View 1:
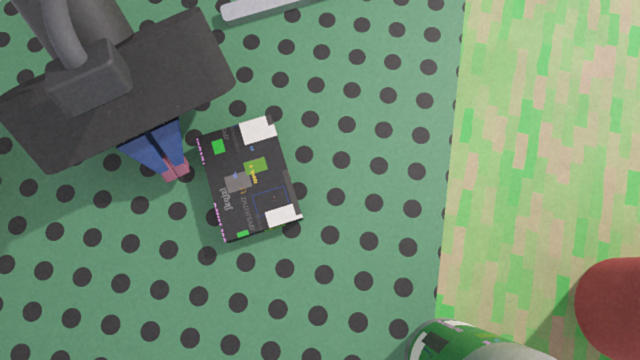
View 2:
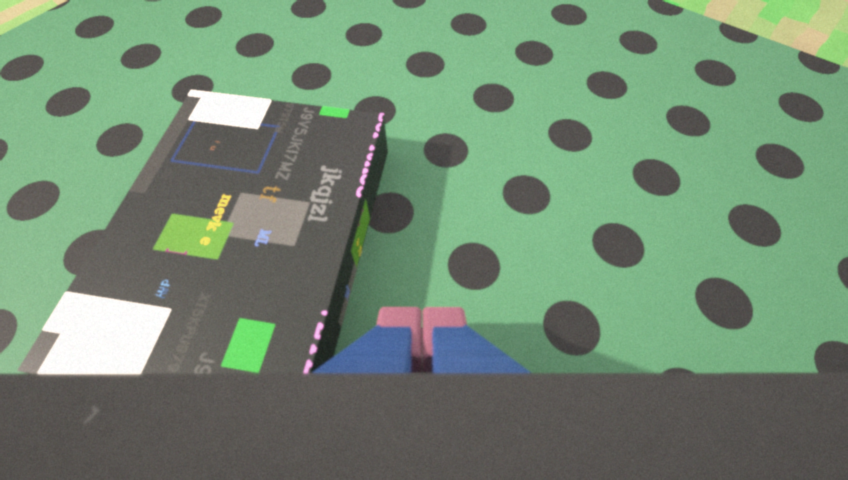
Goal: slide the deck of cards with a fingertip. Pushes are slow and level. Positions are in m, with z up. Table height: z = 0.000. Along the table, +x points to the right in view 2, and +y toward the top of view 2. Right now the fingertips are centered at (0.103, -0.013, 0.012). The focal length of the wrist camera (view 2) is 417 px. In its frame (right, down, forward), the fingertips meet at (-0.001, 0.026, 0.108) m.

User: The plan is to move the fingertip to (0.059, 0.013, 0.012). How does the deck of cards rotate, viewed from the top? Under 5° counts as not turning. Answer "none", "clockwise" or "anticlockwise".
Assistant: none
